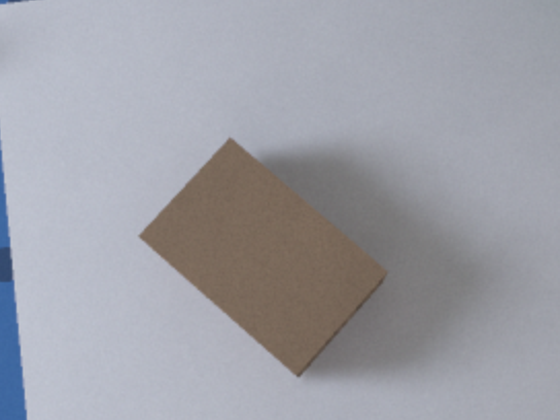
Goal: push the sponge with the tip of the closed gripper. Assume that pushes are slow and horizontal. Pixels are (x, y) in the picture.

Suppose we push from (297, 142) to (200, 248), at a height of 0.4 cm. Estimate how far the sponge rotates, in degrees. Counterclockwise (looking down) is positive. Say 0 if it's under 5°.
41
